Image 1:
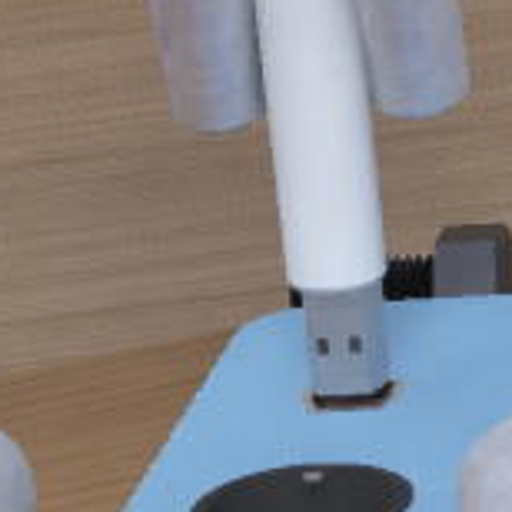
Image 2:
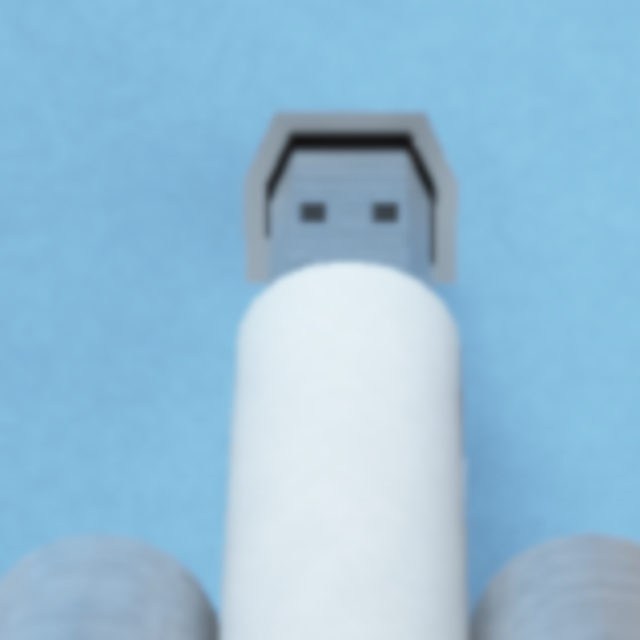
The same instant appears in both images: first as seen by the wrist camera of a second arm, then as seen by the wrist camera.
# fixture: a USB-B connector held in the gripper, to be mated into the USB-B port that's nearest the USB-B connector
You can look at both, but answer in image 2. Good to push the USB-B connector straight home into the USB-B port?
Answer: Yes. It's lined up and straight, so guide it straight in.
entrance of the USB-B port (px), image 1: [351, 395]
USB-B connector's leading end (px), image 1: [350, 385]
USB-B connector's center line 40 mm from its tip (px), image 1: [308, 17]
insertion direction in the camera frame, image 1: [0.12, 0.95, 0.30]
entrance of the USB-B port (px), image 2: [350, 198]
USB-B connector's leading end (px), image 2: [350, 212]
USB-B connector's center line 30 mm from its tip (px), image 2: [344, 594]
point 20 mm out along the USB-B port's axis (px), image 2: [347, 437]
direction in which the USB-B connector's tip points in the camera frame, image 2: [0.00, -0.61, 0.80]
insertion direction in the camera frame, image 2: [0.00, -0.61, 0.80]
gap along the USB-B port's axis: 1.2 mm
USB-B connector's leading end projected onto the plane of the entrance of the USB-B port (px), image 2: [350, 199]
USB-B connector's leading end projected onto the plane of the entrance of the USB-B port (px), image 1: [351, 395]
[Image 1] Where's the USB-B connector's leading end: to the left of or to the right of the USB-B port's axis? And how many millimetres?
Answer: 0.0 mm
